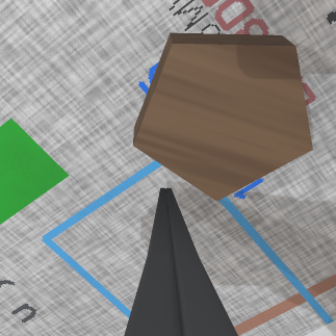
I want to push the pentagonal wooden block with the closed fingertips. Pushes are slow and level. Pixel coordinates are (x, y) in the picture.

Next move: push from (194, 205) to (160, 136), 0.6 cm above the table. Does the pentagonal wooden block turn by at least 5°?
Yes.
